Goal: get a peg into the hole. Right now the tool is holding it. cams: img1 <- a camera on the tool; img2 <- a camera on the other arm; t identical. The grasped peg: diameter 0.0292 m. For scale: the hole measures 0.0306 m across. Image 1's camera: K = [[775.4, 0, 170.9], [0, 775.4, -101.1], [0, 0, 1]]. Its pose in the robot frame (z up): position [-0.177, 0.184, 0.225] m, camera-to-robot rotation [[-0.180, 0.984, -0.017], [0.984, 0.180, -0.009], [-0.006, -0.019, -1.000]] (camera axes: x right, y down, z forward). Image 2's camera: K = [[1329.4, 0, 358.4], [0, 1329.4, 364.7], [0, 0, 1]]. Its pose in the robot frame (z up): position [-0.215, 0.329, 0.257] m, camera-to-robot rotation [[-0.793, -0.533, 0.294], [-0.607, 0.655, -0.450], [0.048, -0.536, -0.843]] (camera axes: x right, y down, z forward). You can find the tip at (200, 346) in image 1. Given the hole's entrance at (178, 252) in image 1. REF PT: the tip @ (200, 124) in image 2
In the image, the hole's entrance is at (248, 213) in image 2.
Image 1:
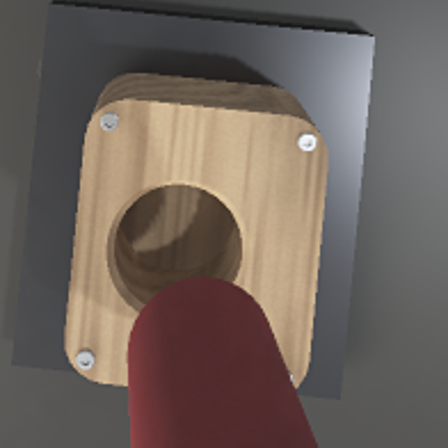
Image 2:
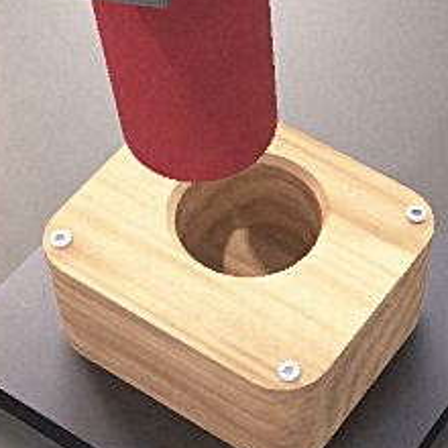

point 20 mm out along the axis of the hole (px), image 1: (178, 293)
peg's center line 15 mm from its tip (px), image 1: (209, 392)
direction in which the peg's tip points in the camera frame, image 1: [-0.08, 0.02, 1.00]
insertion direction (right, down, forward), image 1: [0.01, 0.02, 1.00]
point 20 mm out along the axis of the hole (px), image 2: (246, 147)
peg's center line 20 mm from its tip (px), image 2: (189, 52)
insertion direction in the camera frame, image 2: [-0.05, 0.54, 0.84]
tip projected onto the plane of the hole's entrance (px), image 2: (207, 213)
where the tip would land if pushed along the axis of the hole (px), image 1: (196, 283)
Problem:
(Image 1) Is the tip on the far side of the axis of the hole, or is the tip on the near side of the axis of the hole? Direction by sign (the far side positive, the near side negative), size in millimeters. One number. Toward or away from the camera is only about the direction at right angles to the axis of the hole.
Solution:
7.4
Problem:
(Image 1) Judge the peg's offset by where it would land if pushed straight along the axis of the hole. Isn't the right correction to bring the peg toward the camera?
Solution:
Yes
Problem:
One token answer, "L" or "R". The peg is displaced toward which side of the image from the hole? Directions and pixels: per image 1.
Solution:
R
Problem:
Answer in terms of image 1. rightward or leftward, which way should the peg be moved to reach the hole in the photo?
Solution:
leftward
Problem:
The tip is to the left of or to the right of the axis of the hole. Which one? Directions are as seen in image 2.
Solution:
left
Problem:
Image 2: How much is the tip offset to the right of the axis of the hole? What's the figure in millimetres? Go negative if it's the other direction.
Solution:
-8.4
